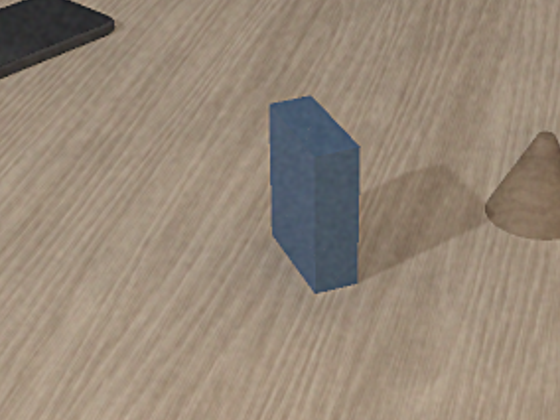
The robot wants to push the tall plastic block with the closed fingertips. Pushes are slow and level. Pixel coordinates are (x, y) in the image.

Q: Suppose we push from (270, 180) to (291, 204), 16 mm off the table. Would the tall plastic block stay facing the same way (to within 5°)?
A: Yes
